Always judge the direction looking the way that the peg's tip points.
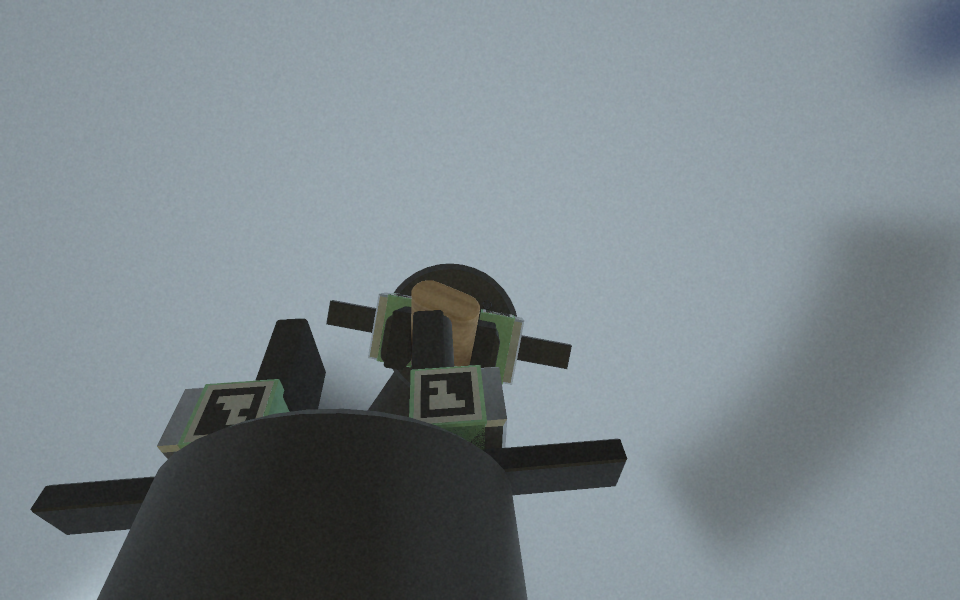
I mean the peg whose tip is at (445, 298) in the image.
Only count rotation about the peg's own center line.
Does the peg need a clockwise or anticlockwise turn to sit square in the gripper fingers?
clockwise
